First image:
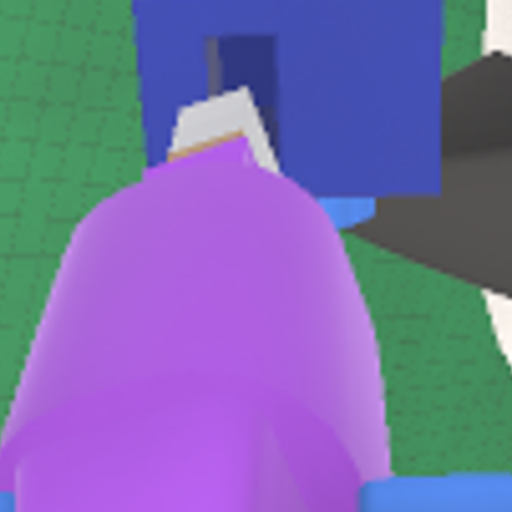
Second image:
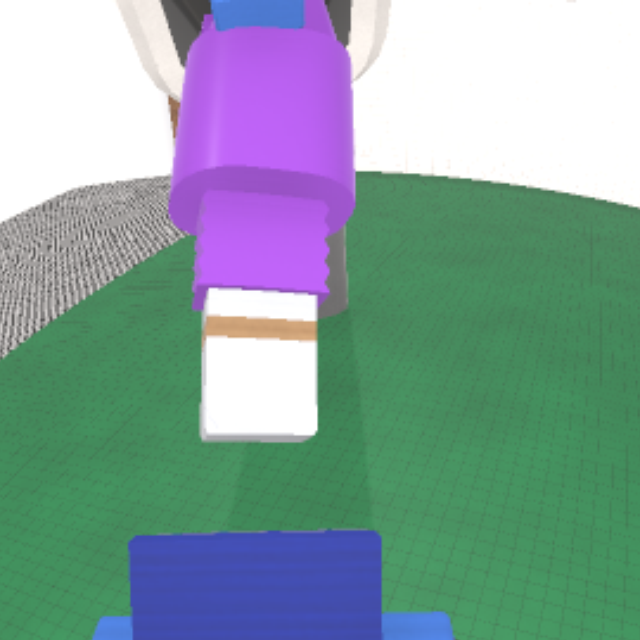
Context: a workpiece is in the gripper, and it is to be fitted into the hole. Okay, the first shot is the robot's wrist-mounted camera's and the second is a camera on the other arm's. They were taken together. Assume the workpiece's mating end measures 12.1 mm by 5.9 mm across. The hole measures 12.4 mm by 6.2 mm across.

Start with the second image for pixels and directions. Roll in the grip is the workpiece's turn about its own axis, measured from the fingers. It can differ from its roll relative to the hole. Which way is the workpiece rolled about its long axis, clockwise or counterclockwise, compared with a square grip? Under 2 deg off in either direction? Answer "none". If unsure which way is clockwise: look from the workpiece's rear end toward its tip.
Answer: Counterclockwise

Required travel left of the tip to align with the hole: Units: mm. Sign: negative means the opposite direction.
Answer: -1.5

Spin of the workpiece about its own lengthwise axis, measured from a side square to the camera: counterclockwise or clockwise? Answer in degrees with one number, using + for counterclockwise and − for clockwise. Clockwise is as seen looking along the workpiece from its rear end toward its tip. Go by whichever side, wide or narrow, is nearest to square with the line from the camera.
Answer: 10

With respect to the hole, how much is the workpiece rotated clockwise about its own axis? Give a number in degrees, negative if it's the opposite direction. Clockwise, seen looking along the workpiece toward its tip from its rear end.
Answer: -17

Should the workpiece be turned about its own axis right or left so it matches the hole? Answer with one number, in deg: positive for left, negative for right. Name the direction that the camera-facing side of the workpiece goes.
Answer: 17

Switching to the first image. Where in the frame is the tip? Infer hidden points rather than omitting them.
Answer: (239, 159)

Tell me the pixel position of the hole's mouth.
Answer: (242, 102)

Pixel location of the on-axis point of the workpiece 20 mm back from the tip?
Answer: (227, 264)

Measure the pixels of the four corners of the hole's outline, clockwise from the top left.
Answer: (204, 39), (273, 36), (279, 163), (213, 166)

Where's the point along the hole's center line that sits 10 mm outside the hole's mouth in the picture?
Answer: (238, 141)

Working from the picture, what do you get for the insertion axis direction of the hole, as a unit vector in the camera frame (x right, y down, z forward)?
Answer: [-0.03, -0.52, 0.85]

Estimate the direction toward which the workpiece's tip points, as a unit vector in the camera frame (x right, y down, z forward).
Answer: [-0.03, -0.52, 0.85]

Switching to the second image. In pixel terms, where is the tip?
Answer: (257, 438)

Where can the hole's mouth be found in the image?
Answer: (272, 531)

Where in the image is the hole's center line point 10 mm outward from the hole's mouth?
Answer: (271, 440)

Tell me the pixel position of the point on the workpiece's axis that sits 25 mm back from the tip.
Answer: (259, 235)

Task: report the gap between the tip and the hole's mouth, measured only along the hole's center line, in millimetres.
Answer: 10.3

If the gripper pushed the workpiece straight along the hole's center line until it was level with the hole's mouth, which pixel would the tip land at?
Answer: (258, 531)

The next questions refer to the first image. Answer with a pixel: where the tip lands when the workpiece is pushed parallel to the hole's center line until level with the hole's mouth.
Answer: (243, 117)
